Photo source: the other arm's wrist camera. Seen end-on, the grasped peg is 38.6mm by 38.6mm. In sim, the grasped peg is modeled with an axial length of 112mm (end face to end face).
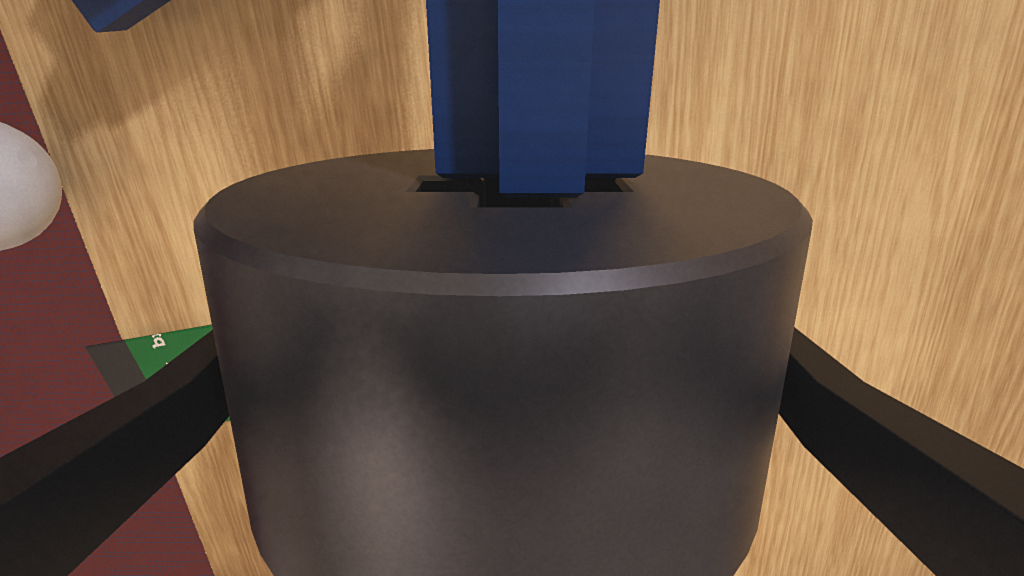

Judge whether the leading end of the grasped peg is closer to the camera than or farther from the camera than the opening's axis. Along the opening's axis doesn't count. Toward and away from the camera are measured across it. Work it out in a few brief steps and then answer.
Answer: Tip at (537, 169), opening at (519, 183)
Gap along the axis ≈ 1.8 mm
Pushed straight in, it lands at (537, 178)
Its miss has a component of 4.3 px farther from the camera
Scale that way ≈ 0.97 px/mm
Offset = 4.3 / 0.97 = 4.4 mm
Answer: farther
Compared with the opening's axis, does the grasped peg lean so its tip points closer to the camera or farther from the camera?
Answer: farther
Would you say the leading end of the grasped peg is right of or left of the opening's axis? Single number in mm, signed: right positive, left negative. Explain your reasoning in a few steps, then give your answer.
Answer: Tip at (537, 169), opening at (519, 183)
Gap along the axis ≈ 1.8 mm
Pushed straight in, it lands at (537, 178)
Its miss has a component of 18.6 px right
Scale that way ≈ 5.13 px/mm
Offset = 18.6 / 5.13 = 3.6 mm
Answer: 3.6
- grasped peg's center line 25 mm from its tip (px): (540, 32)
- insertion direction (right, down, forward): [0.00, 0.94, 0.35]
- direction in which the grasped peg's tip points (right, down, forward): [0.00, 0.90, 0.44]
